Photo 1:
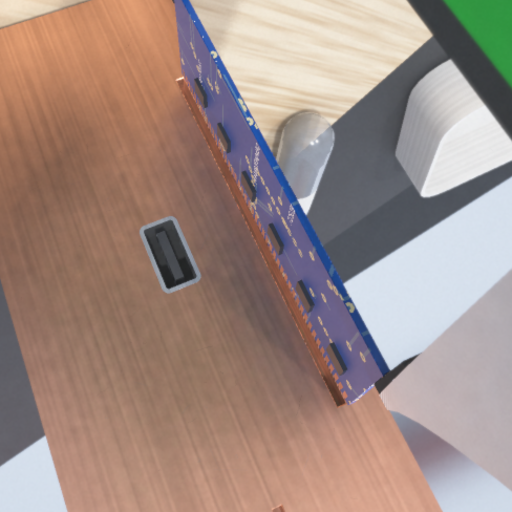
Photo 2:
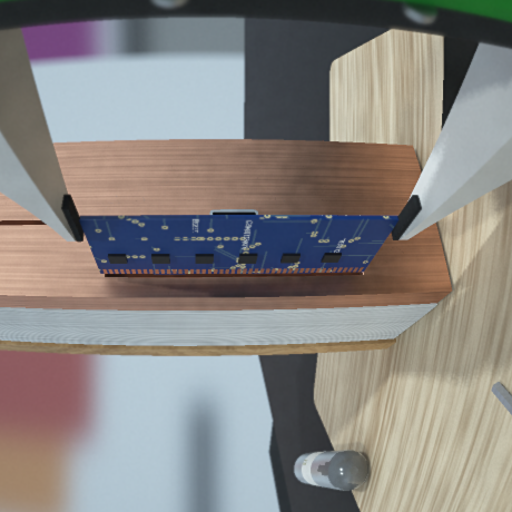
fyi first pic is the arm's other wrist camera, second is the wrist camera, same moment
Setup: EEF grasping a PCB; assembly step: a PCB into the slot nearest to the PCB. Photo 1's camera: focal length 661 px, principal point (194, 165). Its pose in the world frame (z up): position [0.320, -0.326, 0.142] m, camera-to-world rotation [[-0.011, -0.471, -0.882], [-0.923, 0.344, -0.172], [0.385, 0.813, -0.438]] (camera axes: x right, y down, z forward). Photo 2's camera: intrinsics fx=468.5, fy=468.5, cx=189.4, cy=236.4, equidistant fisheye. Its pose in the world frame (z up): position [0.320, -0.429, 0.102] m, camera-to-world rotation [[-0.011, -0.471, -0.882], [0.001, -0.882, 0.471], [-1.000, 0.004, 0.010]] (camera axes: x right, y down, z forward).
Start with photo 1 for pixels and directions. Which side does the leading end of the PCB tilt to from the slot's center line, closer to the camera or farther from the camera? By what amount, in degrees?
Farther, 1 degree

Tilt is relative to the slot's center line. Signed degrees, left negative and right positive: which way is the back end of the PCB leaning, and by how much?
-2°

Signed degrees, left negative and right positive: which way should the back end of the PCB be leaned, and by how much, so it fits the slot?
+2°

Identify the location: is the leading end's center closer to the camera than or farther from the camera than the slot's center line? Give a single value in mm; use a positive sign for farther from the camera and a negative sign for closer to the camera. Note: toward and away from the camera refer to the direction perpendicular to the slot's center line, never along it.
-0.3
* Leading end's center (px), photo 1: (257, 217)
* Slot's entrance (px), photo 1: (250, 221)
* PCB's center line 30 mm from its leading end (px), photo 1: (263, 160)
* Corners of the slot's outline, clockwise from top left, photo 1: (179, 85), (185, 83), (341, 394), (333, 398)
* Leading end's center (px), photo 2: (235, 272)
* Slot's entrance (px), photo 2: (237, 273)
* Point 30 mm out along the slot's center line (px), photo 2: (245, 233)
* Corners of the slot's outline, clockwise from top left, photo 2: (110, 271), (357, 269), (358, 274), (110, 276)
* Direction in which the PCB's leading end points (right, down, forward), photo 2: [0.01, 0.50, 0.87]
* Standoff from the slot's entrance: 3.9 mm
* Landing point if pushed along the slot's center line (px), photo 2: (234, 276)
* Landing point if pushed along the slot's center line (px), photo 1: (256, 223)
